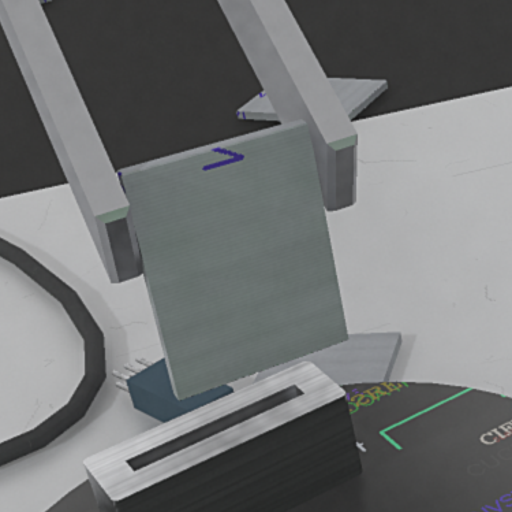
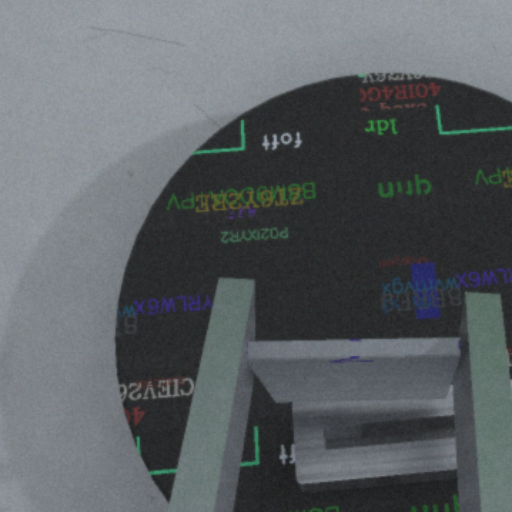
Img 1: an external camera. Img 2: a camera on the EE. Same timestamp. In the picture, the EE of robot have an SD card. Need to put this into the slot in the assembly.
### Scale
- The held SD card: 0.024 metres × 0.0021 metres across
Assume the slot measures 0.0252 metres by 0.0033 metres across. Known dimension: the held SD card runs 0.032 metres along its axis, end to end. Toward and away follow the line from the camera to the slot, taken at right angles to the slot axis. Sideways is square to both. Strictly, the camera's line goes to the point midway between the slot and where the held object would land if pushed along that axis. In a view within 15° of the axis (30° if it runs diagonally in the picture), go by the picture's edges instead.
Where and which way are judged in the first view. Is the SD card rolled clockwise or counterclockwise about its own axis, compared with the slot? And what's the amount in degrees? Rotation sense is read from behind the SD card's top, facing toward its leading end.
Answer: 4 deg clockwise
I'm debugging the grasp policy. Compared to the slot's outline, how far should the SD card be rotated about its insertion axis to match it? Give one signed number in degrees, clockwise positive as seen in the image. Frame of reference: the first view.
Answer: -4°
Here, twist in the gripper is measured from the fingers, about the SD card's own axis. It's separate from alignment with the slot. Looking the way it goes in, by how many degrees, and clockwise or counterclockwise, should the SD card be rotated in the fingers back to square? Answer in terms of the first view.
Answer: It should be rotated 4° clockwise back to square.
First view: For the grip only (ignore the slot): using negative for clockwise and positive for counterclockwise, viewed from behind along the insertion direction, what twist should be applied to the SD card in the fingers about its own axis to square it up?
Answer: -4°
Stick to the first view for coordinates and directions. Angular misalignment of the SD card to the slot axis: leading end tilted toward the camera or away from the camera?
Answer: Toward
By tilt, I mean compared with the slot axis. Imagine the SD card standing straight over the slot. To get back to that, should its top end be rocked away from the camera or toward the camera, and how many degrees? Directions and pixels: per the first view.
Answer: Toward the camera, 2 degrees.
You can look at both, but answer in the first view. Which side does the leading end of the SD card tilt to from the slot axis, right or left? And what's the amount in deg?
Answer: 1 deg left
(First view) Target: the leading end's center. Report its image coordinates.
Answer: [263, 367]
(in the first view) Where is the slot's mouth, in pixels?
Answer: [217, 426]
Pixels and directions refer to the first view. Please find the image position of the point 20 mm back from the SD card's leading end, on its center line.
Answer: [234, 232]
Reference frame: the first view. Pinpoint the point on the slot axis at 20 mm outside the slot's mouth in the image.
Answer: [182, 301]
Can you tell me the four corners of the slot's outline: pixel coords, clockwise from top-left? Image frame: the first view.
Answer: [125, 460], [294, 384], [305, 393], [134, 471]
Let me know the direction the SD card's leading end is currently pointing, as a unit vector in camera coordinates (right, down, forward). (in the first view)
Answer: [0.08, 0.89, 0.46]
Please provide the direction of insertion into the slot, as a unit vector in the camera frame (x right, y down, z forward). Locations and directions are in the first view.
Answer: [0.09, 0.86, 0.49]
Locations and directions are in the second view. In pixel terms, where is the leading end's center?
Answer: [360, 393]
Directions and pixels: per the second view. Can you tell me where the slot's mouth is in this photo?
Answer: [409, 430]
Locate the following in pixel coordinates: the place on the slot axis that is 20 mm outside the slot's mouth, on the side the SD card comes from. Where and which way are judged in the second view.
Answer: [416, 406]
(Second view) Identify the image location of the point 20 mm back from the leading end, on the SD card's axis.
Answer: [356, 367]
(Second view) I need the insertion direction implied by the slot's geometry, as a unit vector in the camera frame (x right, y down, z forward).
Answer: [-0.02, 0.40, 0.91]
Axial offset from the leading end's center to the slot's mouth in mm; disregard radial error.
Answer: 8.6 mm
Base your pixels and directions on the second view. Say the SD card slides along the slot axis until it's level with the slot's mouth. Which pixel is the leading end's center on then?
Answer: [360, 404]
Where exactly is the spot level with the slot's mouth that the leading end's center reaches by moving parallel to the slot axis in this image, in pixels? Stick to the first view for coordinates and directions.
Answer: [276, 419]
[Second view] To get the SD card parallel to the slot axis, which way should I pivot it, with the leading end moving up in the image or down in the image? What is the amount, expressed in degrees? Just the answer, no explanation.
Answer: 2 deg down
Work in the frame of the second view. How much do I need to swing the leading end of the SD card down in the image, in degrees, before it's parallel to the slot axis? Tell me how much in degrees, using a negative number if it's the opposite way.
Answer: +2
